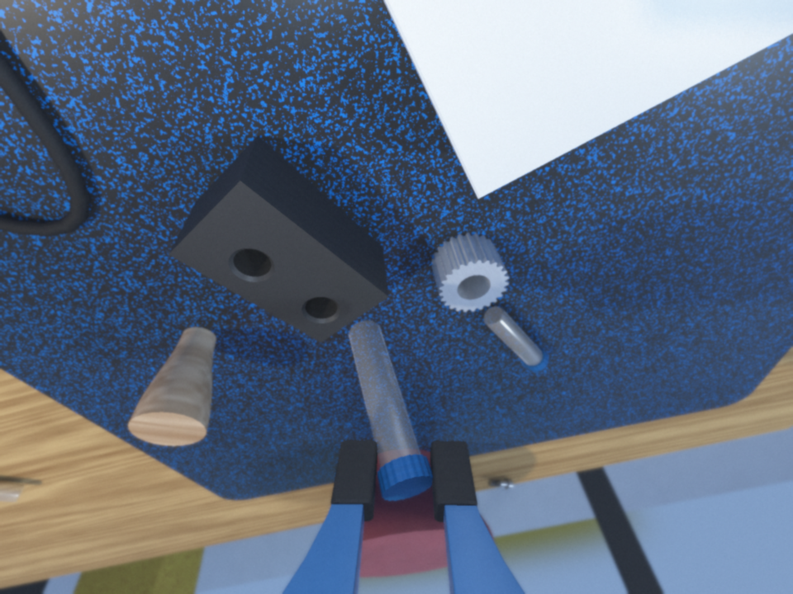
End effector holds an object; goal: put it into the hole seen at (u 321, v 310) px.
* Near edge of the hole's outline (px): (320, 299)
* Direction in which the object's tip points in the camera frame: [-0.27, -0.68, 0.69]
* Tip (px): (364, 330)
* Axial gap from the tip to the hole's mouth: 11 mm
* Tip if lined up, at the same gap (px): (320, 334)
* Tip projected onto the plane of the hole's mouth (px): (362, 307)
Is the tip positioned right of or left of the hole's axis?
Right
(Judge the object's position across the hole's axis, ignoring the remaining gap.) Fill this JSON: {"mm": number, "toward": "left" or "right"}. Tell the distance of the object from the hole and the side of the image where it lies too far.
{"mm": 15, "toward": "right"}
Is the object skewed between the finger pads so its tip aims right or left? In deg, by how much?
16 degrees left
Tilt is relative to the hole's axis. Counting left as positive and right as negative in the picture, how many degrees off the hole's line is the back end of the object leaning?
-9°
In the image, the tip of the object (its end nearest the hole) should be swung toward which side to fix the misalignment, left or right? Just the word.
right
